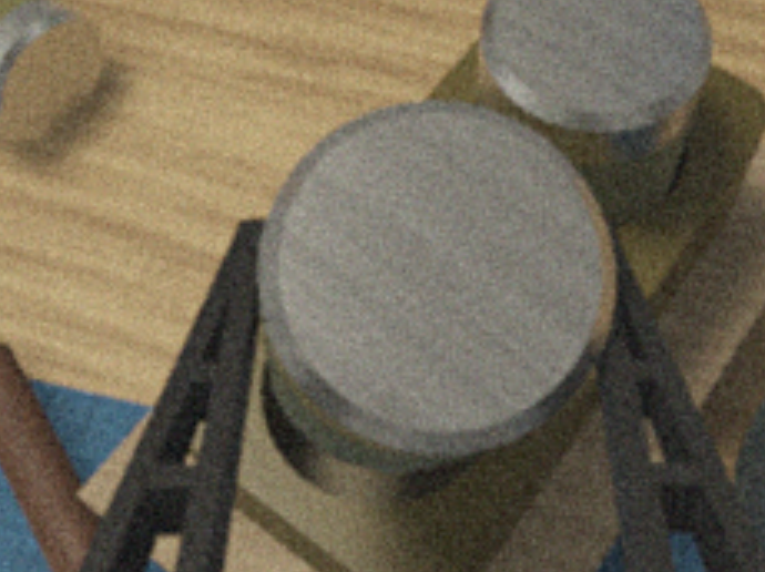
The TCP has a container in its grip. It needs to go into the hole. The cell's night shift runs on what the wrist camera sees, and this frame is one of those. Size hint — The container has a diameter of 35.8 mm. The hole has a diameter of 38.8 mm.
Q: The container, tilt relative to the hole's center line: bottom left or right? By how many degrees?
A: 6° left

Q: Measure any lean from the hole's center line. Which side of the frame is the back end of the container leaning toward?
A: Right

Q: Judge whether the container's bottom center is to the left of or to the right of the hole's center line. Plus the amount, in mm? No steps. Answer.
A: 1.9 mm right

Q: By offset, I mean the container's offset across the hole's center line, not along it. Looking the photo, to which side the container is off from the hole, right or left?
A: Right

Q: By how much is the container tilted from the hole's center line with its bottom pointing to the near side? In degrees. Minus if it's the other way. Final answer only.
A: -15
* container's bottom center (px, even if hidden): (390, 347)
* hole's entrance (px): (382, 382)
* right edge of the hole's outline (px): (503, 364)
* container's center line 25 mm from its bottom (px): (408, 319)
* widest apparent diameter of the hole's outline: 246 px
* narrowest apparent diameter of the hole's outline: 231 px
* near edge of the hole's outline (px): (399, 504)
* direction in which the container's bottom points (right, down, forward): [-0.12, 0.26, 0.96]
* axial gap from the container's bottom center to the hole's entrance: 15.3 mm
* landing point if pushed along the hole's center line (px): (394, 383)
